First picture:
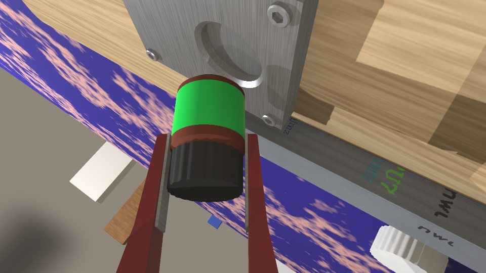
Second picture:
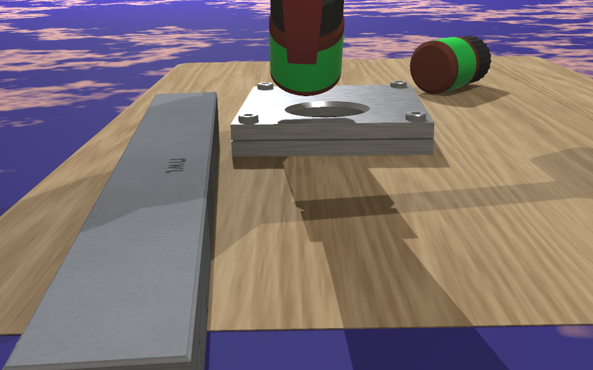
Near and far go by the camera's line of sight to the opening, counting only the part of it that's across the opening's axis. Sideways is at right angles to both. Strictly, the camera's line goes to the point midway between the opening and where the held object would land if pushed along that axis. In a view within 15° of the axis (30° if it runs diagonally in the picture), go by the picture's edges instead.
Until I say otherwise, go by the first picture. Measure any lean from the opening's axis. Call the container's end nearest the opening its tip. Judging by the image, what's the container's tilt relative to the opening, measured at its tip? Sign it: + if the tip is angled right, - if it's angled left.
-28°
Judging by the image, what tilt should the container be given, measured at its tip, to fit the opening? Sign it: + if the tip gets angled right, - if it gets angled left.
28°
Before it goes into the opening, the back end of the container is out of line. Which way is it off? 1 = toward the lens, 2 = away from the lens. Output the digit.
1
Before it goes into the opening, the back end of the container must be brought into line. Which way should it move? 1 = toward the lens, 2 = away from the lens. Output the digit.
2
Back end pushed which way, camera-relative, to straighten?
Away from the camera.
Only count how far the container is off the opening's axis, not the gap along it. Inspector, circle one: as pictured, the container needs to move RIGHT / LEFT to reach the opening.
Left
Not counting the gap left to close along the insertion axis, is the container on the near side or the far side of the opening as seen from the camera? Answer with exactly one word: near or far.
far
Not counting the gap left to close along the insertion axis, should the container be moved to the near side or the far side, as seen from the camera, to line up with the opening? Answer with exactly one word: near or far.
near
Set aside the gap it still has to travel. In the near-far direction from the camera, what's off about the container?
It's too far from the camera.
